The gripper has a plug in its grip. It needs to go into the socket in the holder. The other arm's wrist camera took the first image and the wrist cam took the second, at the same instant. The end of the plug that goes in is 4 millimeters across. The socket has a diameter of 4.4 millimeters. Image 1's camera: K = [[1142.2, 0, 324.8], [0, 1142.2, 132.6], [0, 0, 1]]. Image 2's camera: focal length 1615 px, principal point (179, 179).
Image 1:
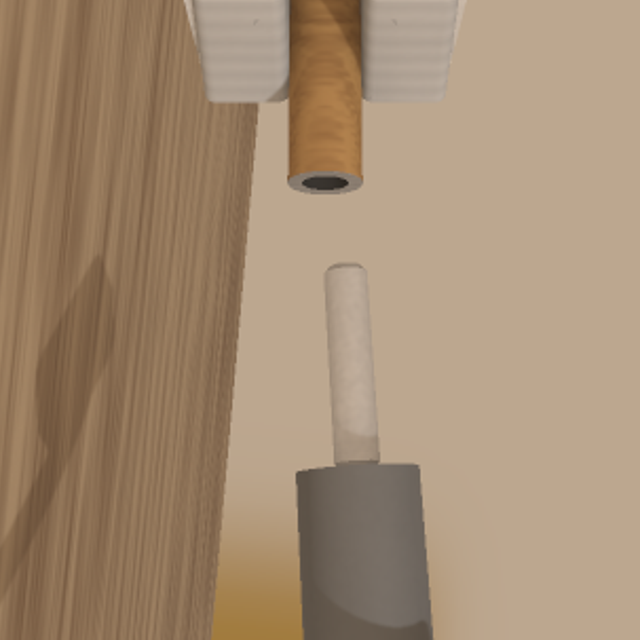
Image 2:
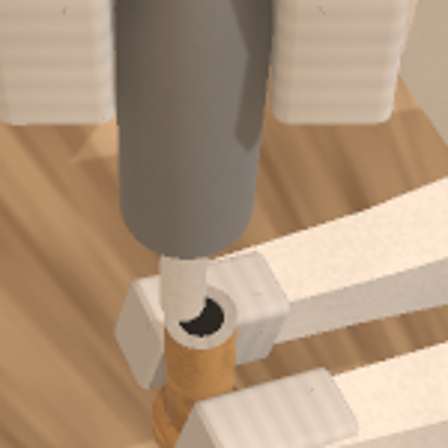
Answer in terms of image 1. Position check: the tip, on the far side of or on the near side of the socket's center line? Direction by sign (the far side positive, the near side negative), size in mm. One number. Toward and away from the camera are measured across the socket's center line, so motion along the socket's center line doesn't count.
2.8
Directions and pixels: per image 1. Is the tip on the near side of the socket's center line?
no
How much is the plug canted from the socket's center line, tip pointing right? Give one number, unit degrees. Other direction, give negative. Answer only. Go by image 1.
-3
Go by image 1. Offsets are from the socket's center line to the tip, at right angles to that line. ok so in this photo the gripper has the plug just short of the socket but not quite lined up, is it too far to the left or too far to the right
too far to the right
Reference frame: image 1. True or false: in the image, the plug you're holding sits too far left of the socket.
False
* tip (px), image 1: (345, 266)
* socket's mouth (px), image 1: (325, 182)
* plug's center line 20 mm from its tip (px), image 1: (359, 493)
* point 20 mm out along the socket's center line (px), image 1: (325, 404)
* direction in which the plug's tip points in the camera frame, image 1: [-0.05, -0.94, 0.35]
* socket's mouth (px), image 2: (200, 316)
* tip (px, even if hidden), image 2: (182, 304)
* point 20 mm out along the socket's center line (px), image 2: (202, 197)
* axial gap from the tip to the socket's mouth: 7.2 mm
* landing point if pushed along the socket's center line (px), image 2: (182, 343)
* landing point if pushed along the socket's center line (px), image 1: (344, 192)
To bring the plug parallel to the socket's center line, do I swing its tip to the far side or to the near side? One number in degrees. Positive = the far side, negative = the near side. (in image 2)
-3
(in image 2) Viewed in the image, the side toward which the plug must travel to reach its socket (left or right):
Right
